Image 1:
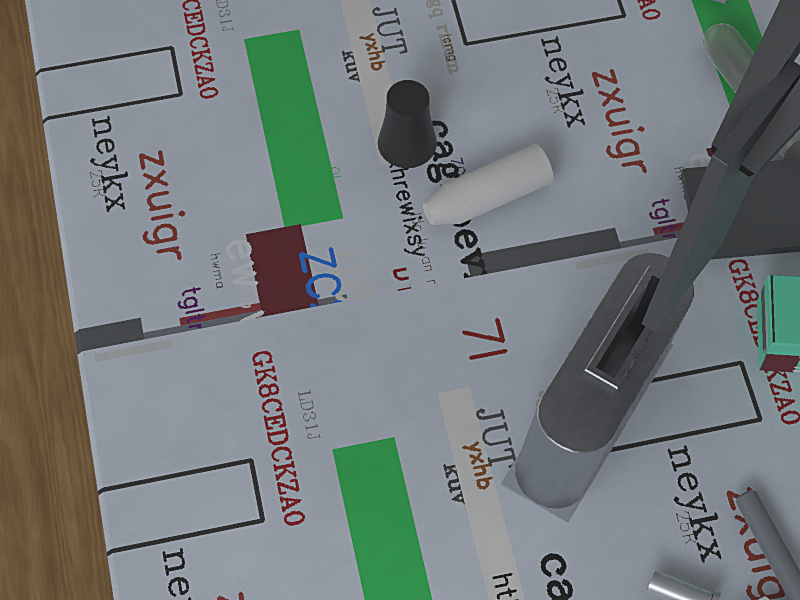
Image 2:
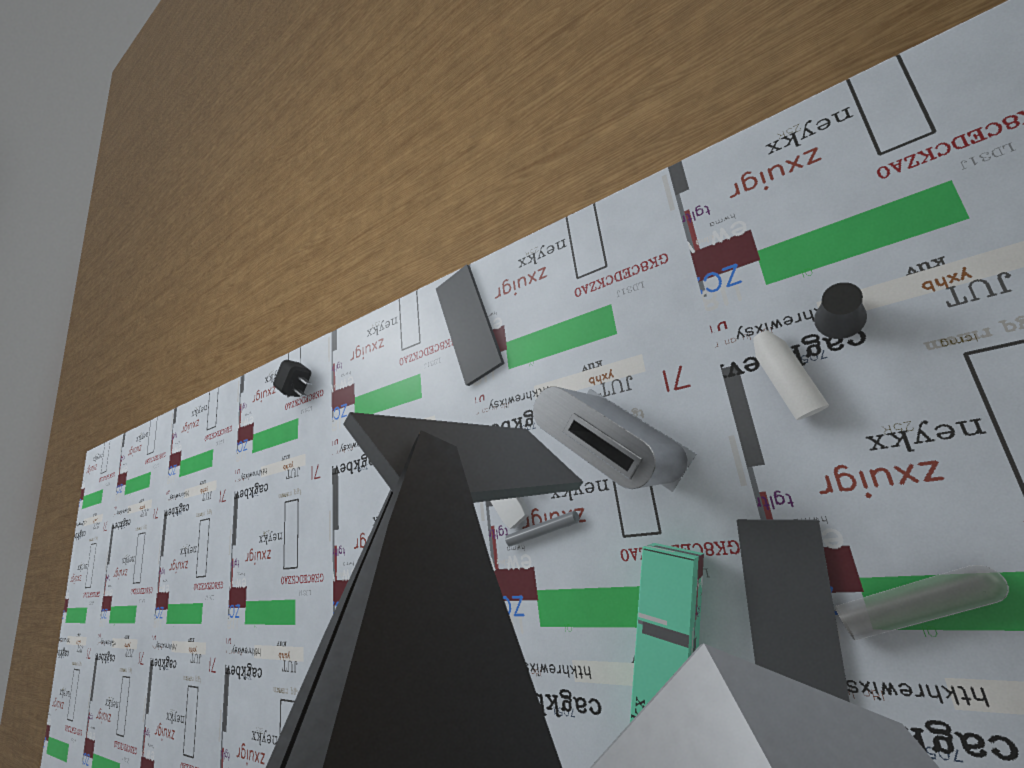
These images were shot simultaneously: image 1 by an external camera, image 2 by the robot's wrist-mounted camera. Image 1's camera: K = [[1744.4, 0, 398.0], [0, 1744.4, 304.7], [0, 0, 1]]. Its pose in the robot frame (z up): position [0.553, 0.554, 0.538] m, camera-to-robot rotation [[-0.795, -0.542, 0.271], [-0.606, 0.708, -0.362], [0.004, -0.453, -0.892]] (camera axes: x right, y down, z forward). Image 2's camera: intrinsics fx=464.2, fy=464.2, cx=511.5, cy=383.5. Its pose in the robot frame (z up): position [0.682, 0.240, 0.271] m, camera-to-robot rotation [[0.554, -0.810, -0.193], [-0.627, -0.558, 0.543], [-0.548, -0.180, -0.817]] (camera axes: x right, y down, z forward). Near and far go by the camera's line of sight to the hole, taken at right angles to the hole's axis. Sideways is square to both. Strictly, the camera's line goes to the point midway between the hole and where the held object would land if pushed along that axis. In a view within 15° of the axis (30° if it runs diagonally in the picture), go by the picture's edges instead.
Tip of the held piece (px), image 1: (681, 284)
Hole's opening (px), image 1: (633, 325)
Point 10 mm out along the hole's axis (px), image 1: (639, 312)
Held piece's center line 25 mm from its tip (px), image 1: (699, 244)
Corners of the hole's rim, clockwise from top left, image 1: (652, 274), (670, 284), (614, 378), (595, 367)
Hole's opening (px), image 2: (599, 444)
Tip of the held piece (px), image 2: (551, 458)
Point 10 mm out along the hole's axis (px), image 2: (590, 444)
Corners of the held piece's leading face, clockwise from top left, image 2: (527, 428), (584, 481), (577, 490), (521, 436)
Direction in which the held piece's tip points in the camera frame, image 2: [0.57, 0.13, 0.81]
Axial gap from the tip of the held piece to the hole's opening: 38.7 mm
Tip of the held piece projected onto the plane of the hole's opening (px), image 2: (591, 457)
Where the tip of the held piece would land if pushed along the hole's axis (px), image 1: (654, 338)
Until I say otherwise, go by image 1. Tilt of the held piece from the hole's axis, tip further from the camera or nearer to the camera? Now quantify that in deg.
0.6° nearer
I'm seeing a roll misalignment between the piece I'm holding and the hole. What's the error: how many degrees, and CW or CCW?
6.0° CW
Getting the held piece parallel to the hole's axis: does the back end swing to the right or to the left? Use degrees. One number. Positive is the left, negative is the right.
-1.0
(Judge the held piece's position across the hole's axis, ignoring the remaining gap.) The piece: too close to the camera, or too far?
Too close
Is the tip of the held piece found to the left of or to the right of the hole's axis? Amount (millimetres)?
7.6 mm right
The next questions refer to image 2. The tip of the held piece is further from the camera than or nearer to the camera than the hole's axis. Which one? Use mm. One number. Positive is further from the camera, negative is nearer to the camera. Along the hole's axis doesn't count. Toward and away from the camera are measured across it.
4.4
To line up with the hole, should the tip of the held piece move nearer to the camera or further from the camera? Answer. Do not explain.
Nearer
